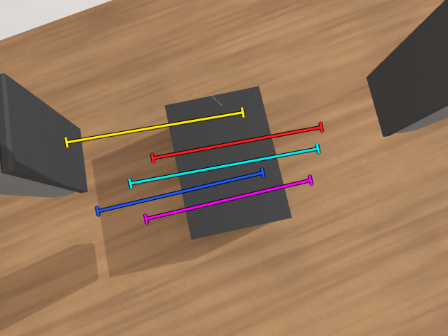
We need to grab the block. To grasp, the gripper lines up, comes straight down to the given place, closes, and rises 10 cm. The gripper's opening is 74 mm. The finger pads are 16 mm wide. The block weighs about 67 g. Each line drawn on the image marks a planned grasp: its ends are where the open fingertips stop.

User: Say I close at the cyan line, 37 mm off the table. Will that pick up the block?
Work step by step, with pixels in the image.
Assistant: Open fingertips: (130, 183) and (317, 148)
Way in: clear.
Between the pads: nothing. They close 2 mm short of it.
Answer: No.
